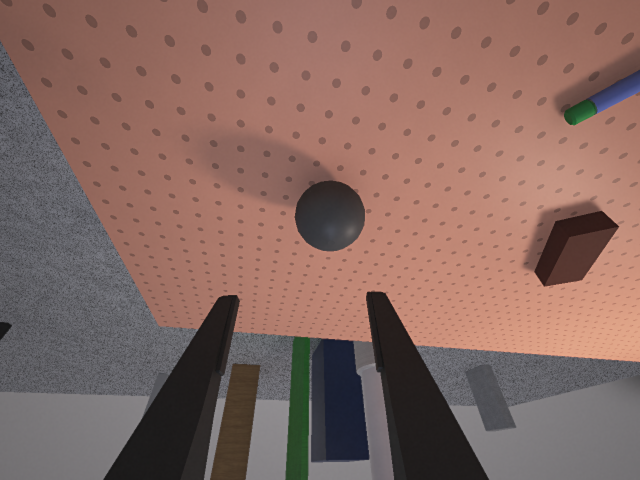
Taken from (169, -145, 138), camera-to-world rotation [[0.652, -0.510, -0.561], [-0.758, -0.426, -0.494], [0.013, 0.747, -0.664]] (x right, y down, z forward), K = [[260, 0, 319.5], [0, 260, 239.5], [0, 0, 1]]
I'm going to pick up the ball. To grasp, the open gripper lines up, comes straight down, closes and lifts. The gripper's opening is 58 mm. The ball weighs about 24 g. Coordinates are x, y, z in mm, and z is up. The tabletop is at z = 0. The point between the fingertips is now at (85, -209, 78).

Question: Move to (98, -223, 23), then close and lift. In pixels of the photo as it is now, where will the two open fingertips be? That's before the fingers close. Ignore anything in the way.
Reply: (290, 213) and (387, 210)

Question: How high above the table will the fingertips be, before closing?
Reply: 23 mm

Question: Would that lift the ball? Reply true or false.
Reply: true
